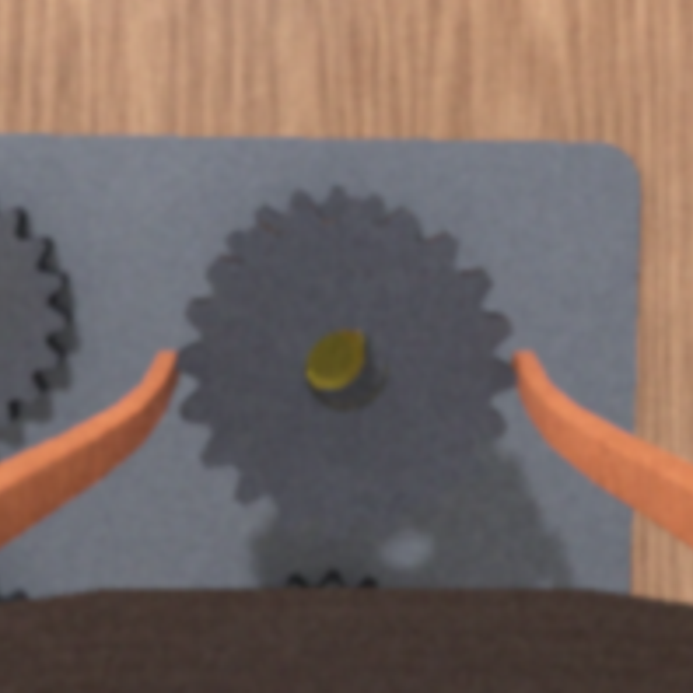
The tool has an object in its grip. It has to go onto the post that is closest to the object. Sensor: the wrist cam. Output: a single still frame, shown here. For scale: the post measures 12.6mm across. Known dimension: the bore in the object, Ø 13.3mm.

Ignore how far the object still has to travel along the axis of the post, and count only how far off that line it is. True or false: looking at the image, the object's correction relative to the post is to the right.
False

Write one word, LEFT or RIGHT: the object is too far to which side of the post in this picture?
RIGHT

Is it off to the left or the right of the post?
right
